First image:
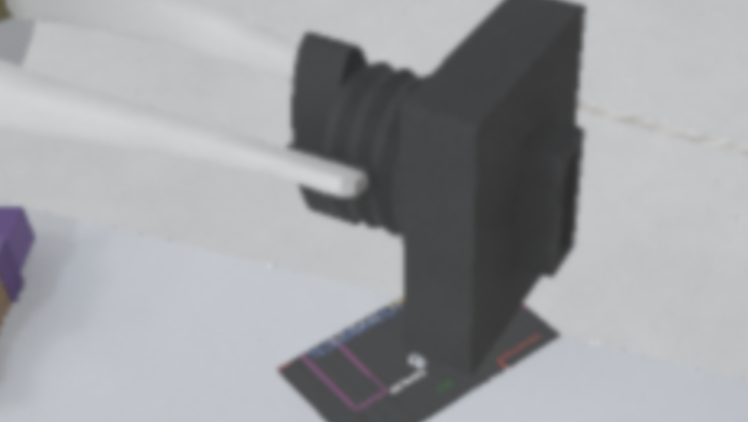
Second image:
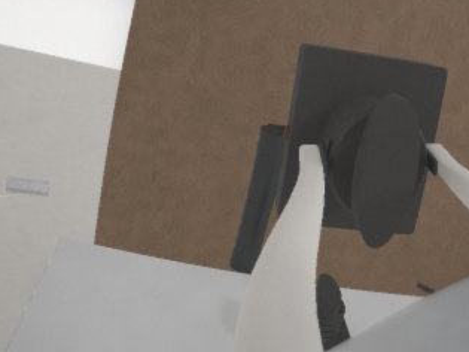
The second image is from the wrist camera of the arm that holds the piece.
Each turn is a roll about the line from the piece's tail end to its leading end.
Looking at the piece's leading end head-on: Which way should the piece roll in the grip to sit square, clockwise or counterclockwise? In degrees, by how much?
9° clockwise
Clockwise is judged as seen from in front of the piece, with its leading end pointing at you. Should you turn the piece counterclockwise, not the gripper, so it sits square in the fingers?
no
